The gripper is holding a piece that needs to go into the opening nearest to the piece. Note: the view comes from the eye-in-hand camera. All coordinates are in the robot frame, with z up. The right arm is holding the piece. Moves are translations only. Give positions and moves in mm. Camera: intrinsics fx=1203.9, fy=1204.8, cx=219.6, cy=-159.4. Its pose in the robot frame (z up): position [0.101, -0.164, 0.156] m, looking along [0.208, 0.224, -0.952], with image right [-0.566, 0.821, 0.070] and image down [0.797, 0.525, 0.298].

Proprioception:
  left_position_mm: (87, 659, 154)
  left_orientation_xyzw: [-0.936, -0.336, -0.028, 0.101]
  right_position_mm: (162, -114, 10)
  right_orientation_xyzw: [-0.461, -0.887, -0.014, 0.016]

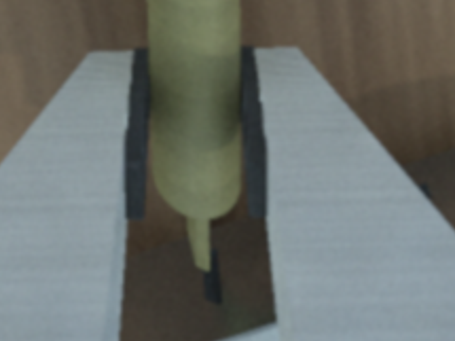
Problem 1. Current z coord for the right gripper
10 mm

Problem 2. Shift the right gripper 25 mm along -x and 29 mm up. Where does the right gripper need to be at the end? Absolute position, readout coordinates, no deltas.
(137, -114, 39)

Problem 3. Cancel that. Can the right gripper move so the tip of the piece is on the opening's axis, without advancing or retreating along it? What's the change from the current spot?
(0, 0, 0)
